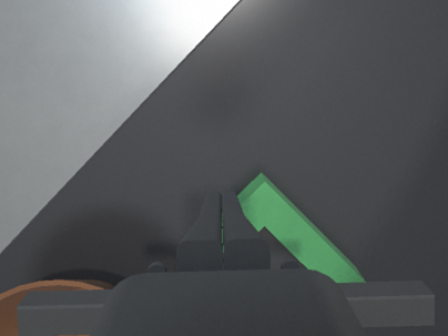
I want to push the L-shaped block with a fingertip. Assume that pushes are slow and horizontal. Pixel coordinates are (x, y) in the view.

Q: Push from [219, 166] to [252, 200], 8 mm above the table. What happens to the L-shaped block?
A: It slides along with almost no turn.
